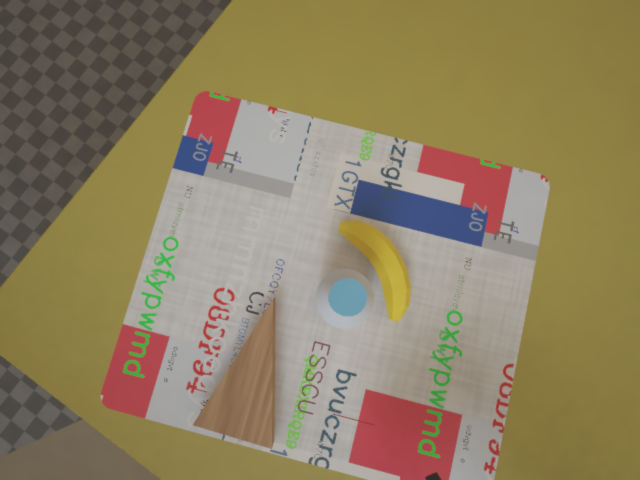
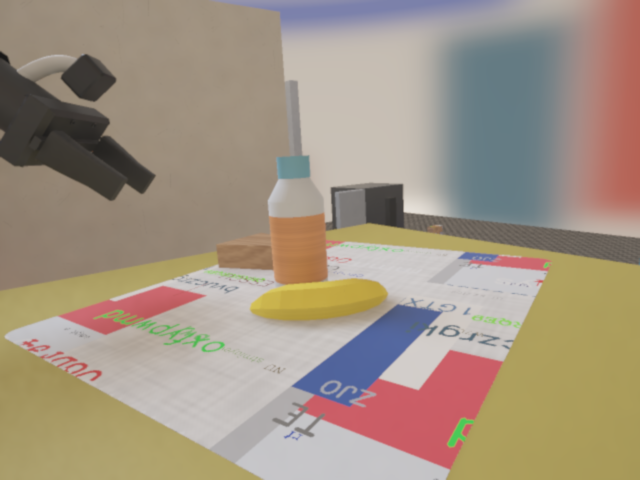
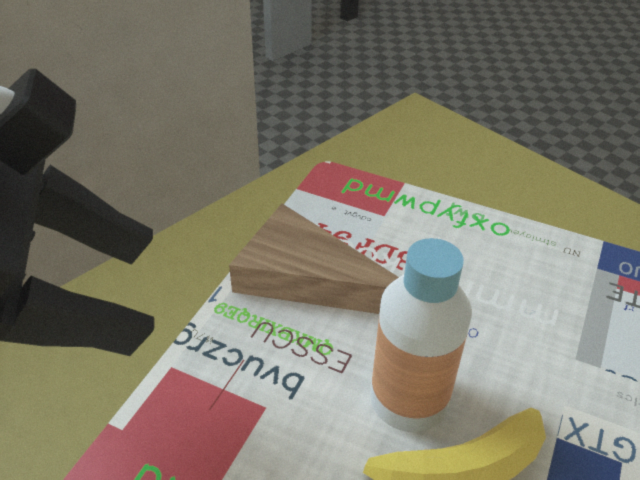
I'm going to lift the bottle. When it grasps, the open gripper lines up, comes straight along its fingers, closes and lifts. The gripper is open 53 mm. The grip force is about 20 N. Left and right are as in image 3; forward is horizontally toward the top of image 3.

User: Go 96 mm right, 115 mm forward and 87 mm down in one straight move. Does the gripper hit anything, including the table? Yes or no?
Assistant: Yes
